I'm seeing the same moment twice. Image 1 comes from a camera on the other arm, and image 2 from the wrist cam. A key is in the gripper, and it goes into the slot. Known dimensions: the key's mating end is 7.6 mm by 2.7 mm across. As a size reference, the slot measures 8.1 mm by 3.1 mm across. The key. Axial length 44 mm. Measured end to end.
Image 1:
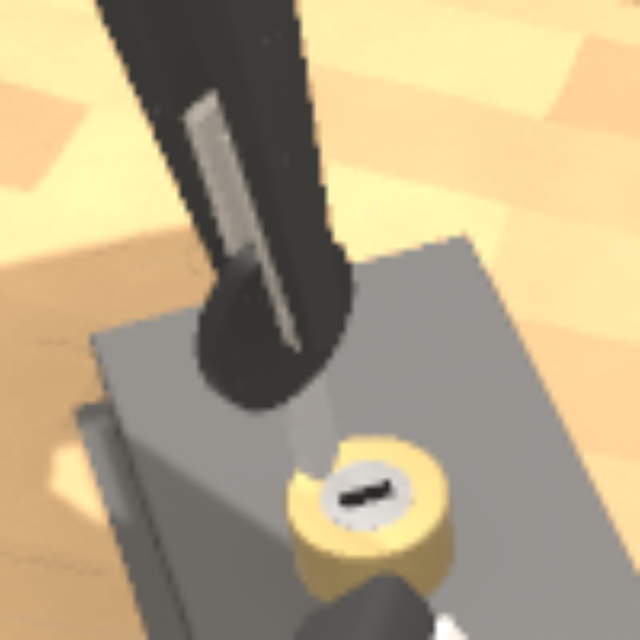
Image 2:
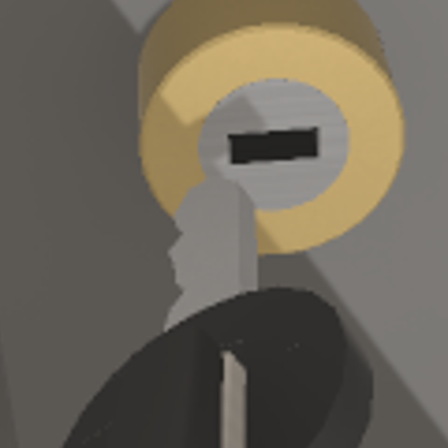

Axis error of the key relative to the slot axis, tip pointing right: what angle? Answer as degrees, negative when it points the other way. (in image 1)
+3
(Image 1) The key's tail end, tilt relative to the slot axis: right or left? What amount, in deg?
left, 3 deg
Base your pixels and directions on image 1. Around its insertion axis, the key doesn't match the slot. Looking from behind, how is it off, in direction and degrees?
Counter-clockwise by 30°
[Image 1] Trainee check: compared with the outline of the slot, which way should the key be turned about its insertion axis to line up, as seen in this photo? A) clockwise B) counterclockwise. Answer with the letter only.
A
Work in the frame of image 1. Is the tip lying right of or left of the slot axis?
left
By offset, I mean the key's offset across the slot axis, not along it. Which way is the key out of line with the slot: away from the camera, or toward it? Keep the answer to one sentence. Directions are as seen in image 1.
It is out of line toward the camera.
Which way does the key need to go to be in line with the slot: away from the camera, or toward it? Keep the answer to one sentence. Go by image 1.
It needs to go away from the camera.
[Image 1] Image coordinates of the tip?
(319, 474)
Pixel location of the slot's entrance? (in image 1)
(366, 495)
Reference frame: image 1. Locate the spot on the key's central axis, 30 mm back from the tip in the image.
(279, 327)
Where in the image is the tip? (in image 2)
(208, 194)
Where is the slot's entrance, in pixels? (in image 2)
(274, 146)
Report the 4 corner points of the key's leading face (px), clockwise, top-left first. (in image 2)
(188, 189), (211, 177), (228, 199), (206, 211)
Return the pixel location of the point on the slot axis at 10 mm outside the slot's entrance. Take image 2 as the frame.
(284, 204)
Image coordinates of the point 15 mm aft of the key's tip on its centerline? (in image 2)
(208, 297)
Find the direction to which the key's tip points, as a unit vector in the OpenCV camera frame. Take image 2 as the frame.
[0.00, -0.56, 0.83]
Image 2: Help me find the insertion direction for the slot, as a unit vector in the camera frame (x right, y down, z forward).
[-0.06, -0.54, 0.84]
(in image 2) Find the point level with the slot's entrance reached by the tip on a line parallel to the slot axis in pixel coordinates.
(204, 152)
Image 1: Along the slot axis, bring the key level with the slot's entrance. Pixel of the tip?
(325, 507)
